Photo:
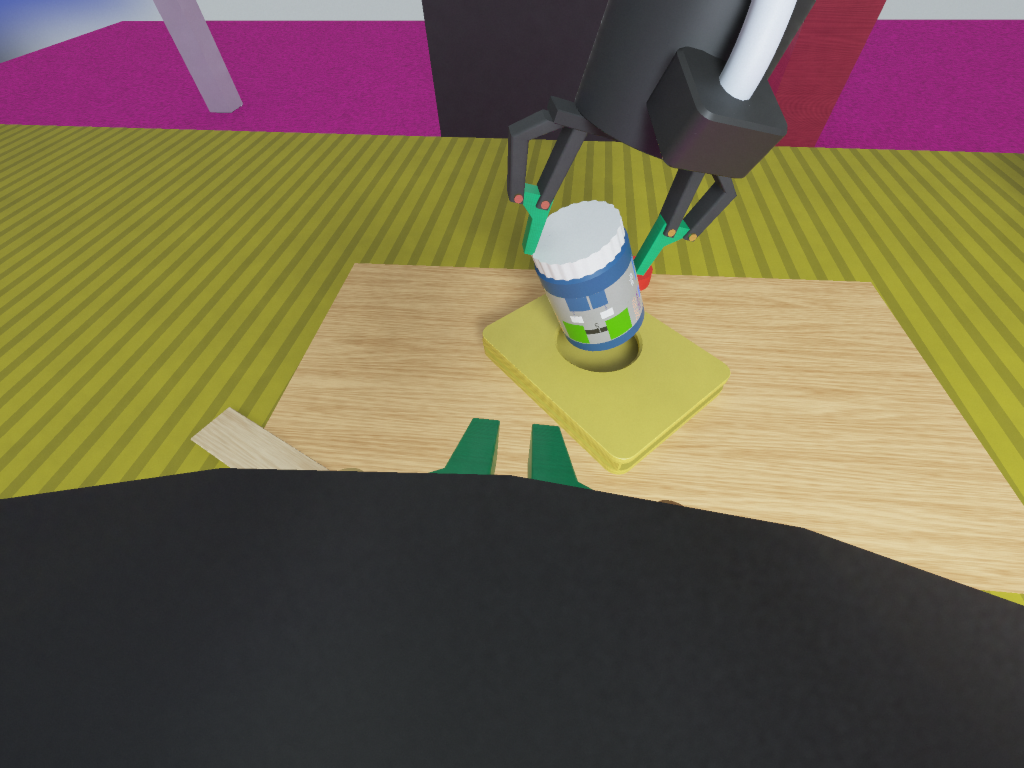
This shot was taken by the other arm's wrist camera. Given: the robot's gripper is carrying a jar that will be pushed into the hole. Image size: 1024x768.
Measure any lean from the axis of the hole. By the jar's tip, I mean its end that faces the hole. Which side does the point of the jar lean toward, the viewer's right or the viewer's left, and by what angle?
The viewer's right, 19°

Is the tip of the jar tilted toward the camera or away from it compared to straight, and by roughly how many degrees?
Away from the camera, 8°

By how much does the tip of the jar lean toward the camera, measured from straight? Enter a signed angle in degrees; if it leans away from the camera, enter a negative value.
-8°

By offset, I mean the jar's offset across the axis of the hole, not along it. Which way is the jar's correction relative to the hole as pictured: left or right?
Left

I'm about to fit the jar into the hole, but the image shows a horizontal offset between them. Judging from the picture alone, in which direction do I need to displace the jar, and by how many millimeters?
Left, 1.1 mm.

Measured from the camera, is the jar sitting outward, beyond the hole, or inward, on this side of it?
Outward
